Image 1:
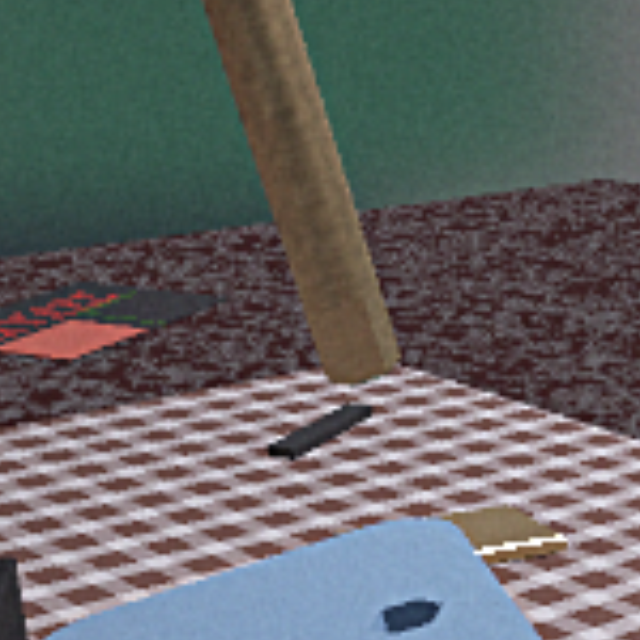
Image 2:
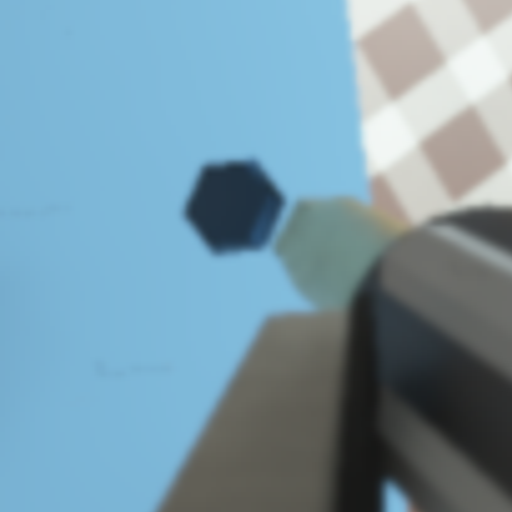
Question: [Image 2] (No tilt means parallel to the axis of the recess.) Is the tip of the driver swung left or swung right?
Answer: It's swung right.
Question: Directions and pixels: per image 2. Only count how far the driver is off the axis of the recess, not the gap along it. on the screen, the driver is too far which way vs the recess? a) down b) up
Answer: a
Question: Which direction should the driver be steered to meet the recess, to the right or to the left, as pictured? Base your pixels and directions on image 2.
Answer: It should be steered to the left.
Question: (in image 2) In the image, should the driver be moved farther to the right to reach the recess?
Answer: No
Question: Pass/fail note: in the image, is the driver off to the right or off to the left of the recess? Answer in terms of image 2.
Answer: Off to the right
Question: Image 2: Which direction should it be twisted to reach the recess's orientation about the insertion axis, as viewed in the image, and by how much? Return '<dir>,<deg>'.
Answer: counterclockwise,4.6
